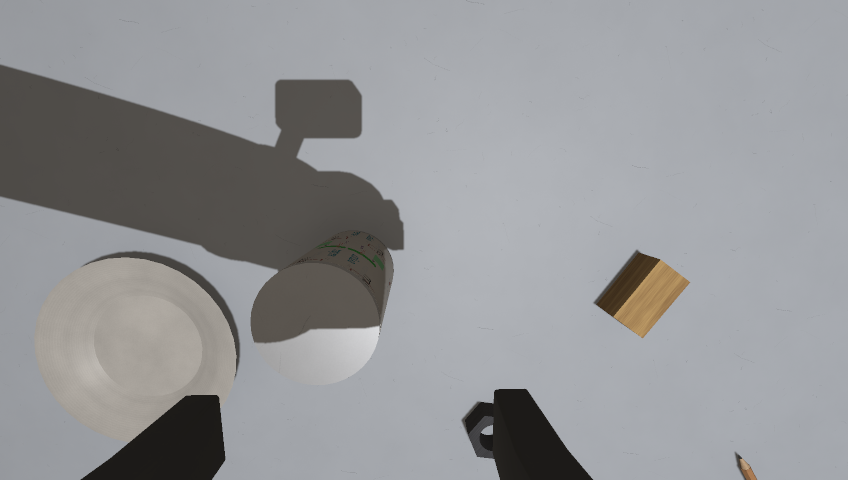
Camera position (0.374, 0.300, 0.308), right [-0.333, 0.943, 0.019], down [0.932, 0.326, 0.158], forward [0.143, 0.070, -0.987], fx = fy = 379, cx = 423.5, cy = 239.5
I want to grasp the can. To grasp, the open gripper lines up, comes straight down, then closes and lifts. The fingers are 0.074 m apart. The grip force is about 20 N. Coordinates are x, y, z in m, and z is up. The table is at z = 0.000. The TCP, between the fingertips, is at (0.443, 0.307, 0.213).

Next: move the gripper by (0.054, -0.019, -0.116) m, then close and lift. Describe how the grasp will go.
It slips out as the fingers close.

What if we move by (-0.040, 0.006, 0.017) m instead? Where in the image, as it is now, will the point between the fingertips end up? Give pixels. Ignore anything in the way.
(431, 327)

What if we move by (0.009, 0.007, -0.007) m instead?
(373, 444)

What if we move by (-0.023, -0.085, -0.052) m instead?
(186, 222)
